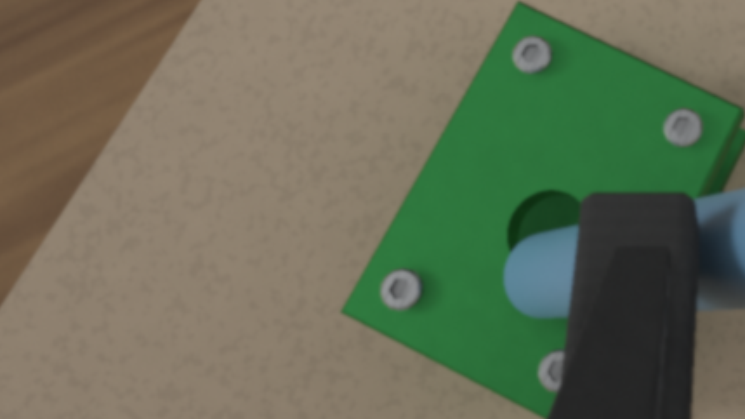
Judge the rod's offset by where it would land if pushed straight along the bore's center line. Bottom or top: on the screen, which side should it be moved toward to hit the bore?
top
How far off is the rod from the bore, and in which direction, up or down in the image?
5.1 mm down
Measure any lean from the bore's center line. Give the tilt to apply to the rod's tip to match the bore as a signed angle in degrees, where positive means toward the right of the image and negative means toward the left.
+31°
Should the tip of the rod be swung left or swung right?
It should be swung right.
